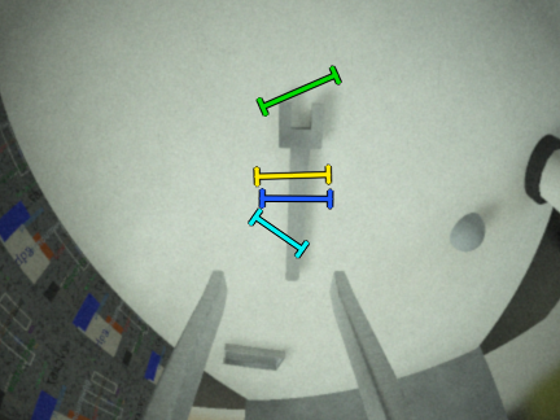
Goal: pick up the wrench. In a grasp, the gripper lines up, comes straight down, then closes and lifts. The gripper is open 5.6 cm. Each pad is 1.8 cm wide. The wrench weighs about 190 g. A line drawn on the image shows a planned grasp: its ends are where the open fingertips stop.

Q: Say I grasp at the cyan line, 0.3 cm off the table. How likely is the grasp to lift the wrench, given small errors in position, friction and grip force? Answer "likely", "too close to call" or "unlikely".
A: unlikely
